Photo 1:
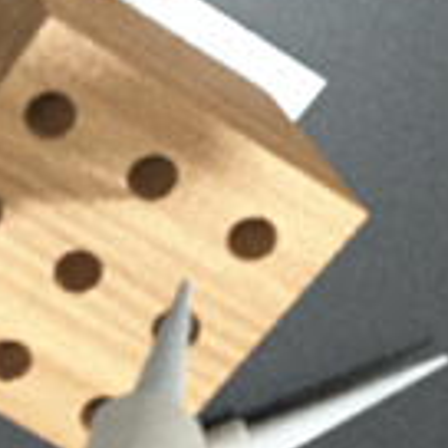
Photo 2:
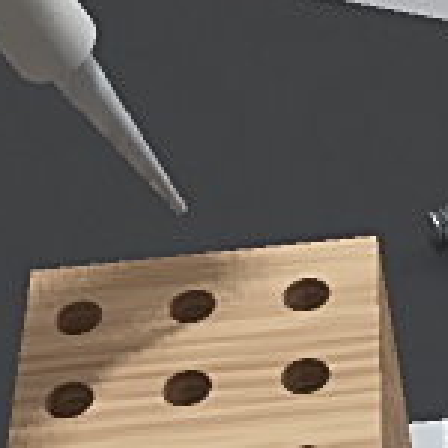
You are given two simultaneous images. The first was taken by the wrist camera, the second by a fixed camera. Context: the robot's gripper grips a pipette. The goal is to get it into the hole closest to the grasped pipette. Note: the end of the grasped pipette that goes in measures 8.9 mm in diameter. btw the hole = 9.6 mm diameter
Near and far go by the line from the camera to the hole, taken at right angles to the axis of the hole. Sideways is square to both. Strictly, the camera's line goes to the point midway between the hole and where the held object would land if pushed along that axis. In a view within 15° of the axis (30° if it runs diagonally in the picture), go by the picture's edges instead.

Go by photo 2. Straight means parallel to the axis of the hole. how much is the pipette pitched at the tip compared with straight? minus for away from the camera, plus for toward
-6.5°

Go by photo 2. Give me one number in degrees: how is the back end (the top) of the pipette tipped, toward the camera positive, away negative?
+6.5°

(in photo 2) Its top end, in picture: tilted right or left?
left

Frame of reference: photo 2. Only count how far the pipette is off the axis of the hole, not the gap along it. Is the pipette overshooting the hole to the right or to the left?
right

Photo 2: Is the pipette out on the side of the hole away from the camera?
No

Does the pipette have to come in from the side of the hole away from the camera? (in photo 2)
No

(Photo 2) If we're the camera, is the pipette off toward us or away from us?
toward us
